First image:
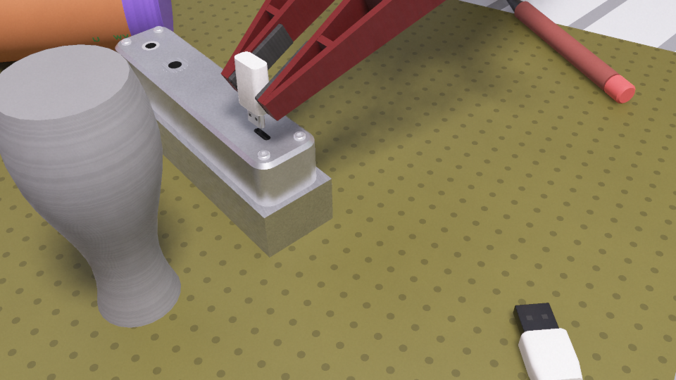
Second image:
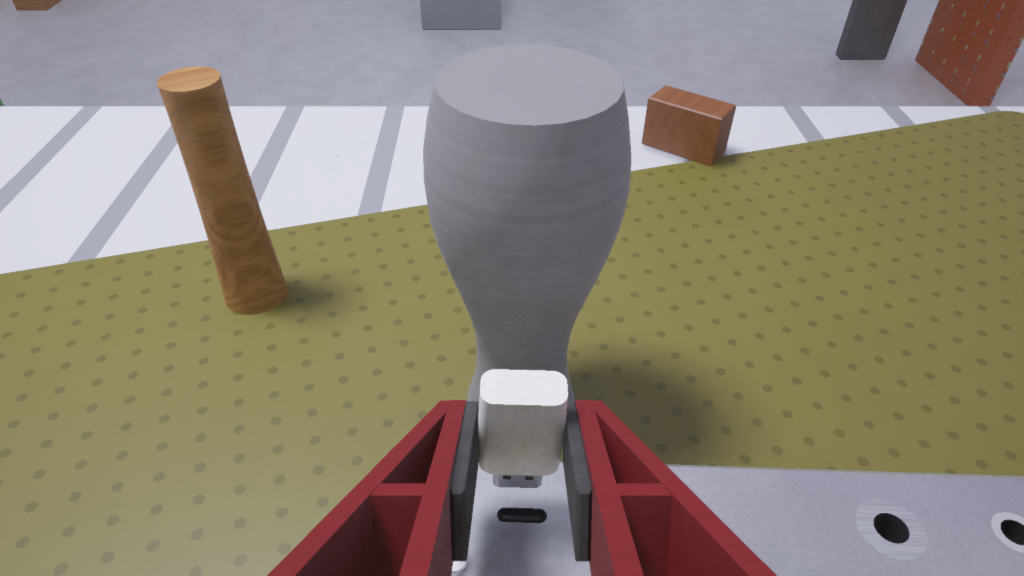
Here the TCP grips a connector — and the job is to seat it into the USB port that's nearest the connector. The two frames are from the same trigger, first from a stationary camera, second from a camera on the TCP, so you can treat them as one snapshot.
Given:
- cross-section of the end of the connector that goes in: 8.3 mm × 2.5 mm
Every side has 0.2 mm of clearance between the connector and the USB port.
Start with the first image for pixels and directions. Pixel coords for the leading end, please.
(256, 123)
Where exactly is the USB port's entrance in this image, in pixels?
(262, 134)
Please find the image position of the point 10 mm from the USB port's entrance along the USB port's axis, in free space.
(259, 111)
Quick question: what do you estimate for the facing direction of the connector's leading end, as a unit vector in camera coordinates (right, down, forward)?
[0.00, 0.76, 0.65]
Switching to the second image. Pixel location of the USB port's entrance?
(521, 515)
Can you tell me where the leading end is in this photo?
(517, 481)
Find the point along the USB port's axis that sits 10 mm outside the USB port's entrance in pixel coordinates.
(523, 481)
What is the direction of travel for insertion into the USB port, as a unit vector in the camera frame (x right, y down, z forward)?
[-0.01, 0.76, 0.65]
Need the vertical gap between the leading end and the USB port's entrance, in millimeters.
6.6 mm
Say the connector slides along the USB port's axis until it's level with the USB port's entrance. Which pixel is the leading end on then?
(516, 503)
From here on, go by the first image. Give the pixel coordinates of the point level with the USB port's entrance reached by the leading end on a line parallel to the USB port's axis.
(258, 137)
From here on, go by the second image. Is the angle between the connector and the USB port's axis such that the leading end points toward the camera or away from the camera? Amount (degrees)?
away, 2°
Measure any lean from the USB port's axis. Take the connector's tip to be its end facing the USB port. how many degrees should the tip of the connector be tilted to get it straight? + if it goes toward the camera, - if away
+2°
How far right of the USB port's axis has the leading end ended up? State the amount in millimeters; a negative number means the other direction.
-0.9
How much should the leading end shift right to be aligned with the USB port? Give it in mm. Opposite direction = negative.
0.9
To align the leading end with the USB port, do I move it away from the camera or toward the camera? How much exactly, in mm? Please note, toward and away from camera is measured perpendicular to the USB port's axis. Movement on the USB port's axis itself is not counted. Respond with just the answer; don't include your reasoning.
toward, 2.2 mm
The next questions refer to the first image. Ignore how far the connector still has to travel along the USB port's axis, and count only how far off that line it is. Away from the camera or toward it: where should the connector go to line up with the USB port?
Away from it
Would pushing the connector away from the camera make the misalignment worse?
No
